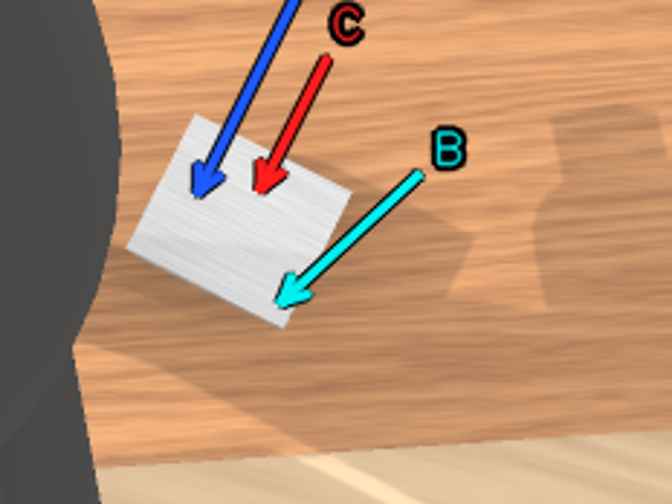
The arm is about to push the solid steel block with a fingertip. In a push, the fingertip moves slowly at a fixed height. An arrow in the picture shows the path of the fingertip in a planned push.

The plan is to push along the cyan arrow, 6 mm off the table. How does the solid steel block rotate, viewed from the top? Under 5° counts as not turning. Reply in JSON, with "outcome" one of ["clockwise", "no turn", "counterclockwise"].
{"outcome": "clockwise"}
